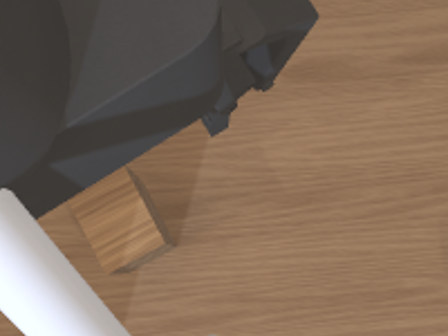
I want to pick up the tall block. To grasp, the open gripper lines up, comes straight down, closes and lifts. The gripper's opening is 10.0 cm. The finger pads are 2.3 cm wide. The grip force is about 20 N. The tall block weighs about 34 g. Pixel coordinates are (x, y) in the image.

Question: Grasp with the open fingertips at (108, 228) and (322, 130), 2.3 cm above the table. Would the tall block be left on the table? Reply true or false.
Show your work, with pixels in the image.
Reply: Way in: a finger hits the tall block at (102, 250).
Answer: true
